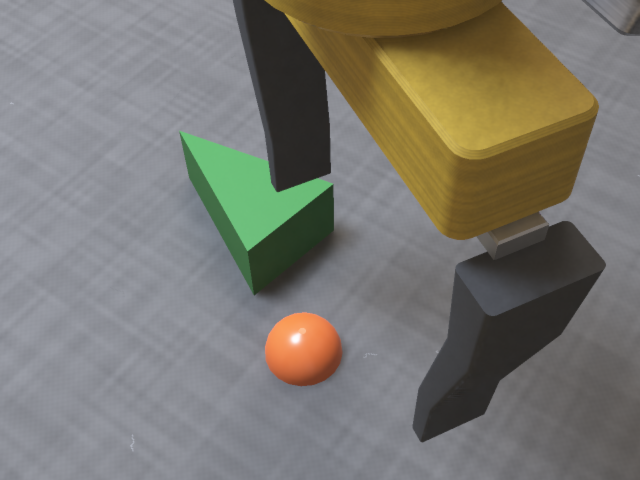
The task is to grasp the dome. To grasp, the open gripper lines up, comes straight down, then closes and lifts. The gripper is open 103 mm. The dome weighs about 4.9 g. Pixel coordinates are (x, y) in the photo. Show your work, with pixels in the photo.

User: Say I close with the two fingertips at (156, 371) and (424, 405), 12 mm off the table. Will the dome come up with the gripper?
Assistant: Way in: clear.
Between the pads: nothing. They close 3 mm to the side of it.
Answer: No
